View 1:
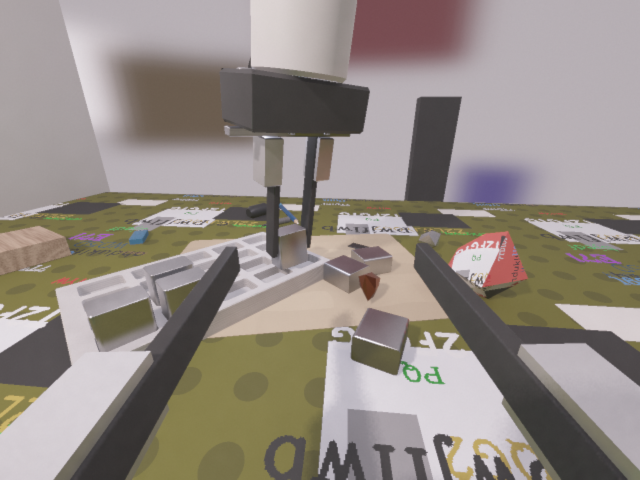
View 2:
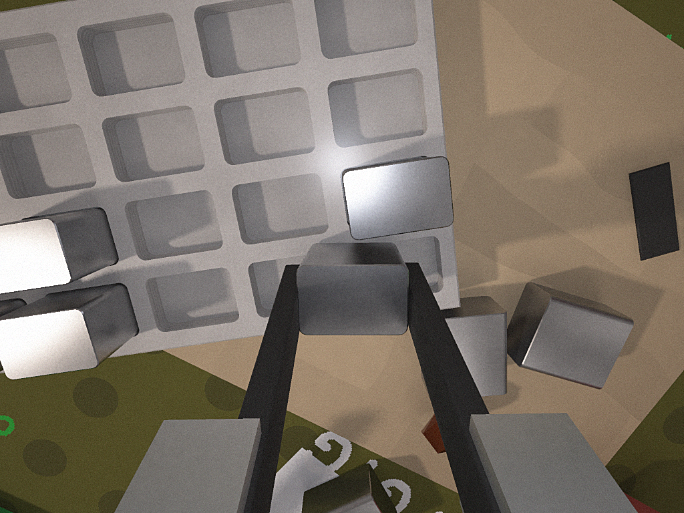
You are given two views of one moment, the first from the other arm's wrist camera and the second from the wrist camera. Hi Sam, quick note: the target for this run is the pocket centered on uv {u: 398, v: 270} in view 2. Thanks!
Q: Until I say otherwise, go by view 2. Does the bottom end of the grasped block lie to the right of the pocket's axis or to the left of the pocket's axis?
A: left
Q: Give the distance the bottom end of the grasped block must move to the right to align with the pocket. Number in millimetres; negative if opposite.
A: 16.5
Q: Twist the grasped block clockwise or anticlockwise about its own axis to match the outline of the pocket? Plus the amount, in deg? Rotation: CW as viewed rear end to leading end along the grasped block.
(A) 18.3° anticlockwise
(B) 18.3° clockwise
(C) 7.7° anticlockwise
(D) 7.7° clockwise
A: C
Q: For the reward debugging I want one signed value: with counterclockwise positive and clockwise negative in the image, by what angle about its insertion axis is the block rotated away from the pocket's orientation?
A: -7.7°
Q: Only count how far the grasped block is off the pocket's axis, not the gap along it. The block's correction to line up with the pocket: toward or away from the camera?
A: Away
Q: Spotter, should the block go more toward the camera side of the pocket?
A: No
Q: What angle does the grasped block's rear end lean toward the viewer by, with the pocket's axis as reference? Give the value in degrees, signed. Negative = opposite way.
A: 1.6
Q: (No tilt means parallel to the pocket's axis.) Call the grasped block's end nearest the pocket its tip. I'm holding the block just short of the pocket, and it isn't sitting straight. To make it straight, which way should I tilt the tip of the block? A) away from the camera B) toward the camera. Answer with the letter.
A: B
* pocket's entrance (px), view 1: (304, 260)
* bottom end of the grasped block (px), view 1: (289, 262)
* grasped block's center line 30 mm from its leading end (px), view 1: (287, 235)
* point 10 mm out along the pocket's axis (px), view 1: (304, 252)
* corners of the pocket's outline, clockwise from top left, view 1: (285, 262), (308, 253), (322, 259), (299, 269)
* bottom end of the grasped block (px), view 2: (353, 270)
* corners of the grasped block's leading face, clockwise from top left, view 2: (309, 243), (397, 242), (396, 297), (311, 298)
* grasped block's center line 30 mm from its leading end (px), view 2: (352, 294)
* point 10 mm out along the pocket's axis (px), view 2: (402, 277)
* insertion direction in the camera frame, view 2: [0.00, -0.22, 0.97]
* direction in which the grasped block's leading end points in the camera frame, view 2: [0.04, -0.21, 0.98]
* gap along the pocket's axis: 3.2 mm
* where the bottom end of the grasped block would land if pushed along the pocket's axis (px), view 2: (353, 268)
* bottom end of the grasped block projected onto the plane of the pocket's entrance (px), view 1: (290, 264)
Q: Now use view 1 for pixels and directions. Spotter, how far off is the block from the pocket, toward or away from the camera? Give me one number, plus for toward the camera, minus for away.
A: +8.8 mm
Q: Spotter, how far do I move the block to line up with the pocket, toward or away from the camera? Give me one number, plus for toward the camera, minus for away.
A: -8.8 mm
